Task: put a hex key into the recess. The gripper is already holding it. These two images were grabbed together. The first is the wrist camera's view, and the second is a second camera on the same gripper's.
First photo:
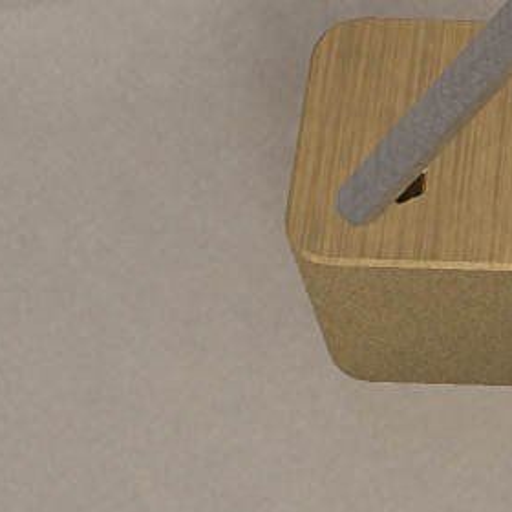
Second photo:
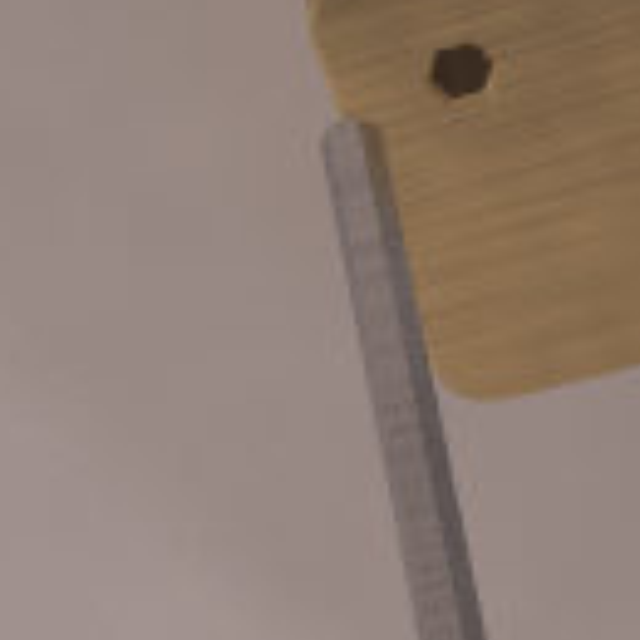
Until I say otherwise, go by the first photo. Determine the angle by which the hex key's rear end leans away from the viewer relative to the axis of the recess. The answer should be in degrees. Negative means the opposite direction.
-13

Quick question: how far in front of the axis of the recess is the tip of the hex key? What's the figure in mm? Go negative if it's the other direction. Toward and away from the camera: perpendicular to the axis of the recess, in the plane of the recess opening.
6.7

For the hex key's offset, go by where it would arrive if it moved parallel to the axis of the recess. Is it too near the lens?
Yes

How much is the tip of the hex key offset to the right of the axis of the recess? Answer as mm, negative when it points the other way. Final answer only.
-4.9

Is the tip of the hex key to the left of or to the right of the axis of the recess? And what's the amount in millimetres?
left, 4.9 mm

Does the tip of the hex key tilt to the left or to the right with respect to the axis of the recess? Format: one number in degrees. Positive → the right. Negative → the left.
-31

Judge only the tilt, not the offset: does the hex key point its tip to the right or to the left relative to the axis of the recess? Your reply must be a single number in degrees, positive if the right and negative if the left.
-31
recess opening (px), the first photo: (401, 180)
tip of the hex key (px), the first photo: (354, 207)
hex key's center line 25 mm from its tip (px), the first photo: (478, 73)
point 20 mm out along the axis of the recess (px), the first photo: (366, 49)
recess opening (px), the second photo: (462, 74)
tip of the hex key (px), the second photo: (349, 130)
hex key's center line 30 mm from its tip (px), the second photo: (434, 553)
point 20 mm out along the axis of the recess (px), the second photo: (486, 237)
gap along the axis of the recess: 7.0 mm
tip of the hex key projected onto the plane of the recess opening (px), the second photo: (346, 77)
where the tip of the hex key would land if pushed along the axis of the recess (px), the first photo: (367, 249)
